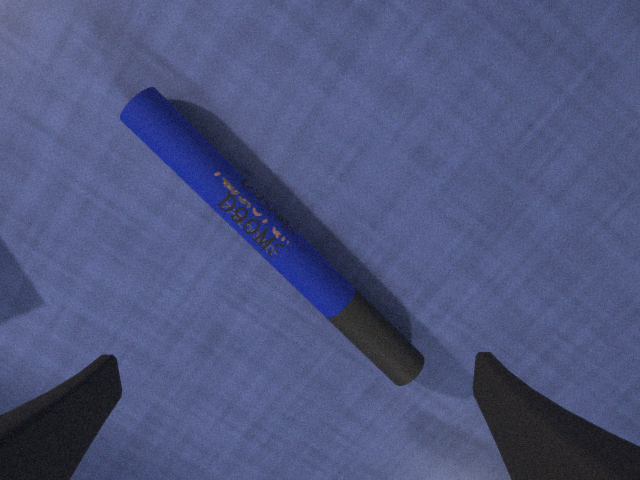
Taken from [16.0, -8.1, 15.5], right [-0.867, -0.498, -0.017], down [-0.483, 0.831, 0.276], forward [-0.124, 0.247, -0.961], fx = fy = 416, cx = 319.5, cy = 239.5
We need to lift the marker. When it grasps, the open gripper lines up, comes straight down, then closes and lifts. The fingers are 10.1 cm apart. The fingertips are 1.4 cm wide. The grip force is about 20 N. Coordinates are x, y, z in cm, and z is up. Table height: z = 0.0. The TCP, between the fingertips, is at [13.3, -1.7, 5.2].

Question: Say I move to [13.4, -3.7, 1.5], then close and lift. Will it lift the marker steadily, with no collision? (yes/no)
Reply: no

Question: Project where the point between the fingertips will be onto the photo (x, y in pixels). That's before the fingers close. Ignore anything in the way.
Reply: [326, 269]

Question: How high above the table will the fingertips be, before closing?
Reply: 1.5 cm
